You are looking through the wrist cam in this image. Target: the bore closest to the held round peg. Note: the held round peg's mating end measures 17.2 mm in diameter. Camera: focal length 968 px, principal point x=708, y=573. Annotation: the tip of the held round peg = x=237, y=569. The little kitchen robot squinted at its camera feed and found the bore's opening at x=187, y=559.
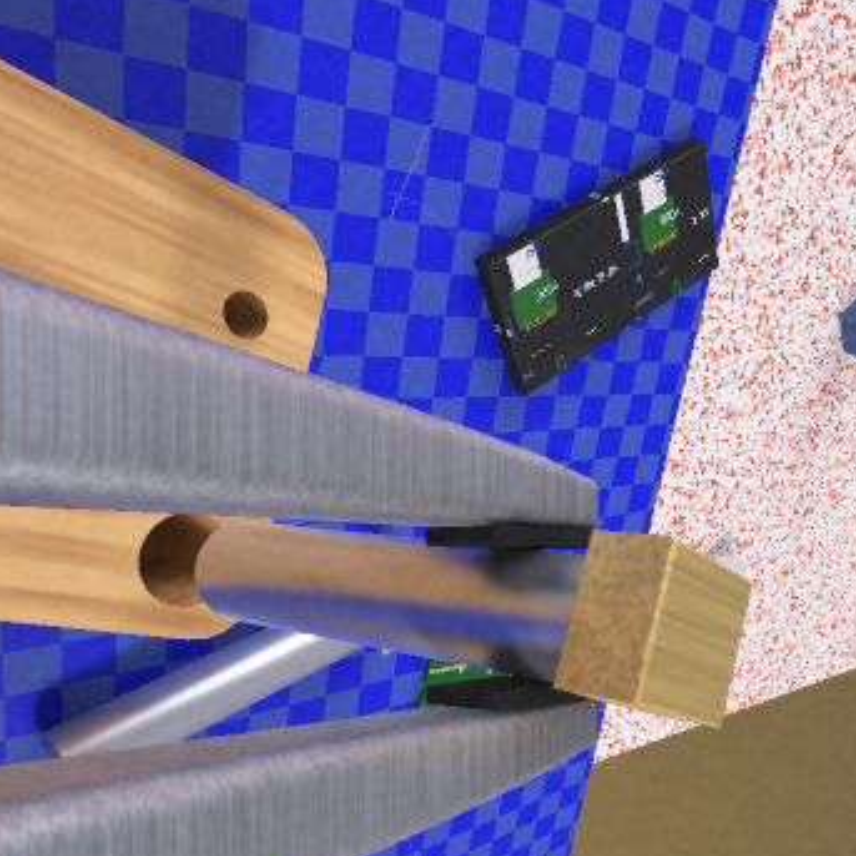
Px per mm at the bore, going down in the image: 5.5
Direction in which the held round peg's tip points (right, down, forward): [-0.84, -0.09, 0.54]
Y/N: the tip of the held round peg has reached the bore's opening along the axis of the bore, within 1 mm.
No
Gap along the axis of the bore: 17.5 mm
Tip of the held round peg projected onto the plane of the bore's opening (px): x=182, y=556
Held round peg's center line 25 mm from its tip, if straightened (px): x=327, y=592
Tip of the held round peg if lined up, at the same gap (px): x=243, y=573
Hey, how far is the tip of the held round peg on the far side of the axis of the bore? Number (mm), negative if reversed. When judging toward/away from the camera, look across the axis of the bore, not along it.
-1.2
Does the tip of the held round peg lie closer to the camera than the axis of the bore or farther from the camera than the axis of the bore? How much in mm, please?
1.2 mm closer
